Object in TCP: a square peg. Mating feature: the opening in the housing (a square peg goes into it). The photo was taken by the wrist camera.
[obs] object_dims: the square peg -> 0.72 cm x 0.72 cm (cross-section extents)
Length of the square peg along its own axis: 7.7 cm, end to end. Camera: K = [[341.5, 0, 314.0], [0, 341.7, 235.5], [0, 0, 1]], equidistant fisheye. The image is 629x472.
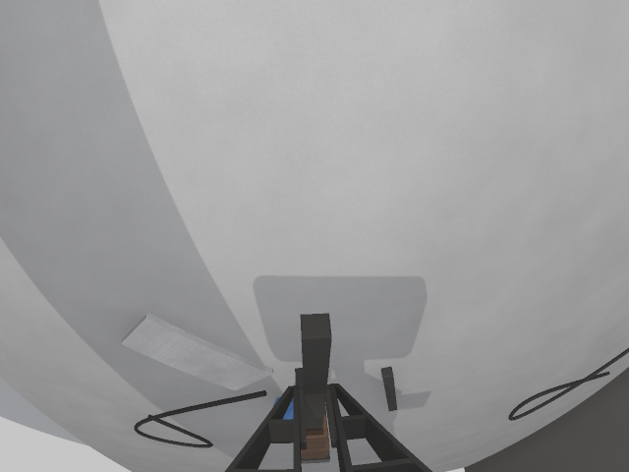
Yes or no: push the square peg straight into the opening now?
Yes. It's lined up and straight, so push it straight in.
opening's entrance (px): (314, 426)
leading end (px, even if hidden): (313, 421)
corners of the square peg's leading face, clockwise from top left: (306, 414), (320, 414), (321, 427), (306, 428)
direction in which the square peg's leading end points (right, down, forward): [-0.01, 0.75, 0.66]
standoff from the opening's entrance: 8.5 mm
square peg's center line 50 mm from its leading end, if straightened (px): (314, 373)
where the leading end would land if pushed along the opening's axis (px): (313, 426)
